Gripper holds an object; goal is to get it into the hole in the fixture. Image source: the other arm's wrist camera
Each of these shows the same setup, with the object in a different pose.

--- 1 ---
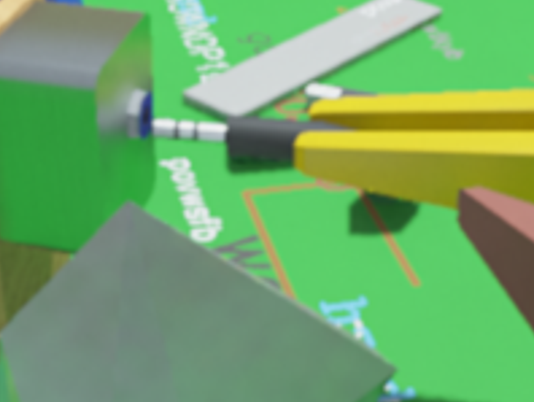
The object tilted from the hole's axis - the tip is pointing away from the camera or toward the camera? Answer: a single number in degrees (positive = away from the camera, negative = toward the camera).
-5

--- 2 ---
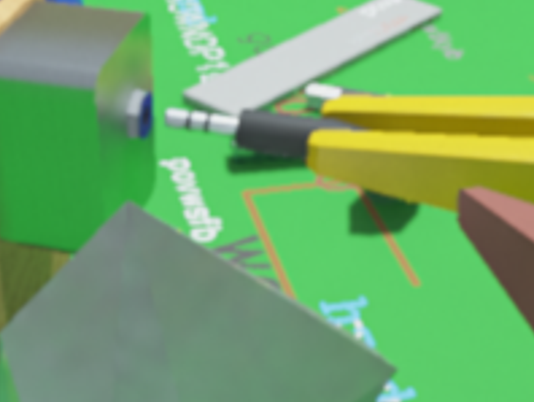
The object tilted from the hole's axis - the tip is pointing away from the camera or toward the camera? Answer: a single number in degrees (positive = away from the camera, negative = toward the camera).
0

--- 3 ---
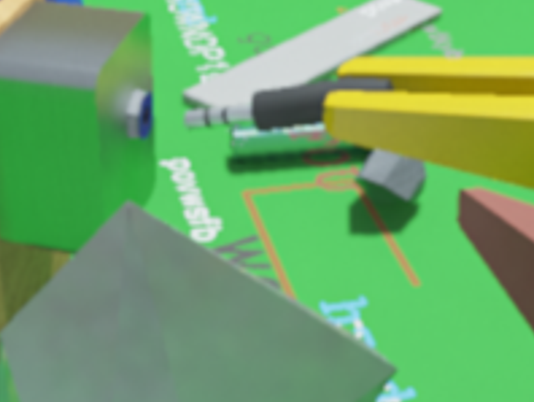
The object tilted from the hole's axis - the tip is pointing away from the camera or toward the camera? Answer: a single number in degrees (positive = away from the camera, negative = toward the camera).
10

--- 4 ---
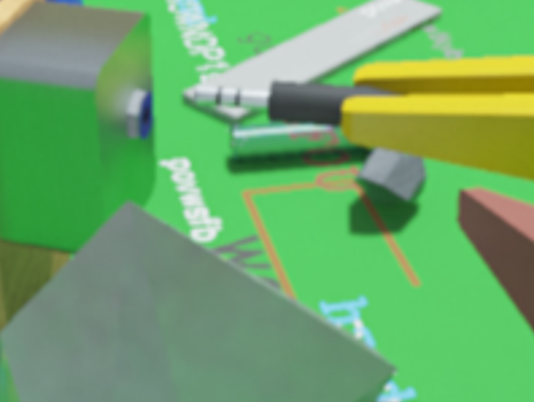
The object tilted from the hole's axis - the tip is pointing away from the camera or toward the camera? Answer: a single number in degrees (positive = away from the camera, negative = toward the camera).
1

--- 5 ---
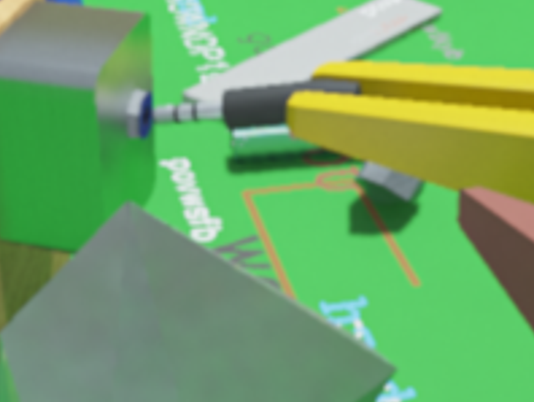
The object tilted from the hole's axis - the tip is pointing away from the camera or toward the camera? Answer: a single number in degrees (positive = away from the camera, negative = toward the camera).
6

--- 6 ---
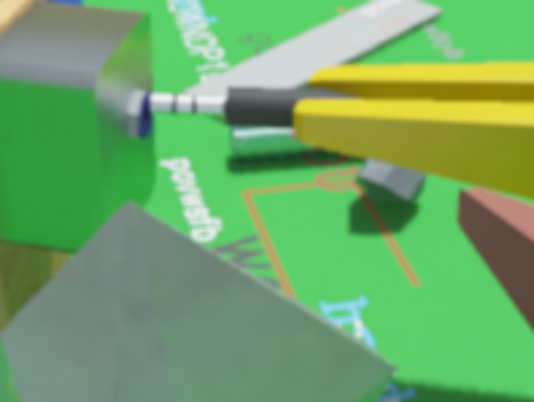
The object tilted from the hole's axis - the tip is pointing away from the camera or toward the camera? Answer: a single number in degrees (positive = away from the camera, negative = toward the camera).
-11

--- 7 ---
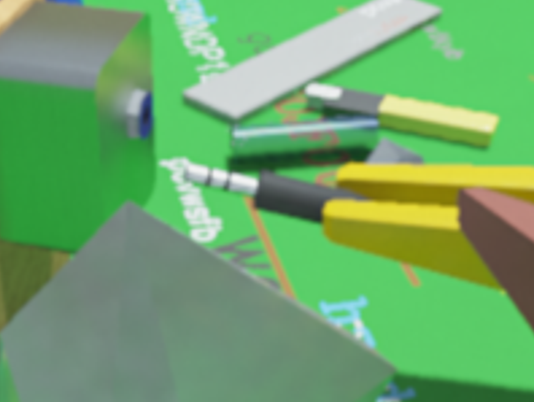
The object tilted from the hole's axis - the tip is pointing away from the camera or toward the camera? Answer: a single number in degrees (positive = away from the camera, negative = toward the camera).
-18

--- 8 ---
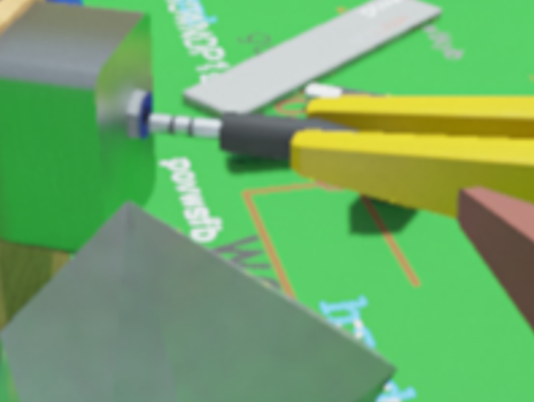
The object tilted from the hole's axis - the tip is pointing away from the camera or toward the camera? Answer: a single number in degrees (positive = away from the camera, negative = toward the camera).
3
